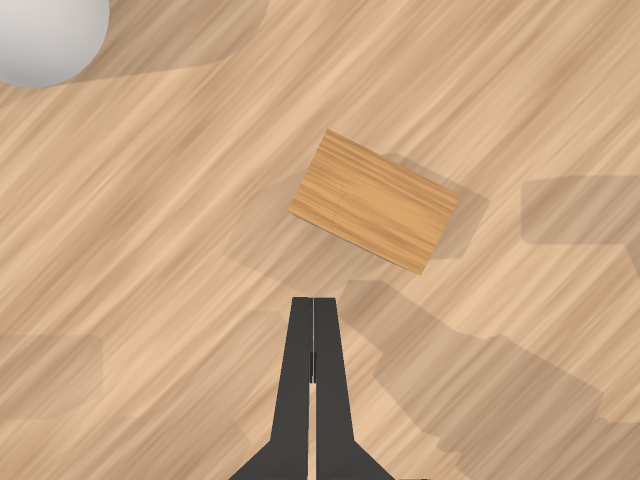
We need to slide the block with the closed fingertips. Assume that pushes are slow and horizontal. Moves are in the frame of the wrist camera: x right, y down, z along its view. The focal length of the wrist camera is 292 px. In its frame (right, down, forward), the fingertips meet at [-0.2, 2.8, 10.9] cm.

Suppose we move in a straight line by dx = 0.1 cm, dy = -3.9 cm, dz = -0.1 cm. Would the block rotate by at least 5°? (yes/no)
yes

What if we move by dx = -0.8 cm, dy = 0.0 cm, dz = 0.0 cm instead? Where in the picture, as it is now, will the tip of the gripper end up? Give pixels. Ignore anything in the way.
[293, 313]

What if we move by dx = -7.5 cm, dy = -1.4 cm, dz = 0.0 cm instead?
[112, 276]

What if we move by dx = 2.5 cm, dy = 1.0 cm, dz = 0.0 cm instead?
[380, 340]

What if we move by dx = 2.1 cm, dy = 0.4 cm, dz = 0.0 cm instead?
[368, 323]
